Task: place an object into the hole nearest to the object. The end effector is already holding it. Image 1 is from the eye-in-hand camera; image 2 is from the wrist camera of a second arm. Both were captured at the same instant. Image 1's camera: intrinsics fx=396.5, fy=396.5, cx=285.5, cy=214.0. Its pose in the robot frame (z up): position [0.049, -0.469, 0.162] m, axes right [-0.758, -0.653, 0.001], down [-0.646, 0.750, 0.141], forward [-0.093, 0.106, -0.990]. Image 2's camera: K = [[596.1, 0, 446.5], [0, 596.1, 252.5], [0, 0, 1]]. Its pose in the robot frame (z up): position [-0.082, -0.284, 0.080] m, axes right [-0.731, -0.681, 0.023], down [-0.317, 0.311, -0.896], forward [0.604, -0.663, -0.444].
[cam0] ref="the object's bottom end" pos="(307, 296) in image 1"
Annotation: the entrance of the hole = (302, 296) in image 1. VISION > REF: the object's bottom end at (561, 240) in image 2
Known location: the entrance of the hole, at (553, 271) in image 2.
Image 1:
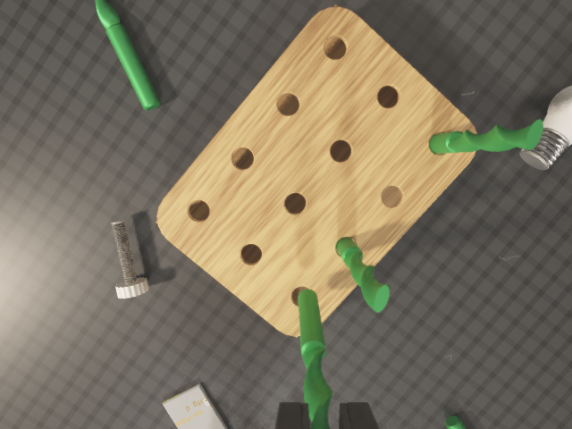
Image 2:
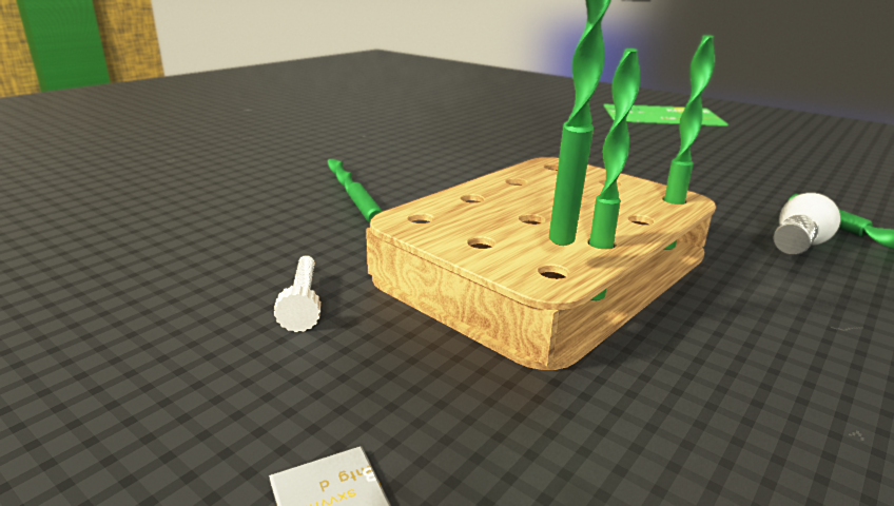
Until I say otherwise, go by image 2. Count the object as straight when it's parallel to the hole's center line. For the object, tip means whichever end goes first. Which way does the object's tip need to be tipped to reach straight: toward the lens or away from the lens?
Toward the lens, by 8°.
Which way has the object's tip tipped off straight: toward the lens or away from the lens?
Away from the lens, by 8°.
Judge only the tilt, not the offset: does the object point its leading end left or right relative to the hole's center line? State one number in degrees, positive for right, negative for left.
-1
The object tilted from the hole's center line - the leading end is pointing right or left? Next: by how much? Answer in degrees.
left, 1°
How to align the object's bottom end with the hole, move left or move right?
left
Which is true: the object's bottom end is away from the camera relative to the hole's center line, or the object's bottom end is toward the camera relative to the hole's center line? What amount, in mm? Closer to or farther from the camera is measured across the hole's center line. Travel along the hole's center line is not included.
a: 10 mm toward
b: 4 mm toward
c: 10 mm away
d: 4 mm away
d
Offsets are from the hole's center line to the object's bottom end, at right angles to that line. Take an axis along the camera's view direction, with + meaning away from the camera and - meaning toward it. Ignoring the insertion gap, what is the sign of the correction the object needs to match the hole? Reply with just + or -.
-
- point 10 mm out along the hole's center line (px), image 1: (303, 305)
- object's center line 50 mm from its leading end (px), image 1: (316, 378)
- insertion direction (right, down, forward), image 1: [0.00, -0.14, 0.99]
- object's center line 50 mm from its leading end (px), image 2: (585, 79)
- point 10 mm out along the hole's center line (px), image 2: (556, 242)
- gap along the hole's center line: 9 mm
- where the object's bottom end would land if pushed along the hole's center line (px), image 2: (558, 266)
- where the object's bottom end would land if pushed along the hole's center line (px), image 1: (306, 289)
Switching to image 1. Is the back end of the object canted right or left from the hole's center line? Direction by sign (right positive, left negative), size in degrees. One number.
-1
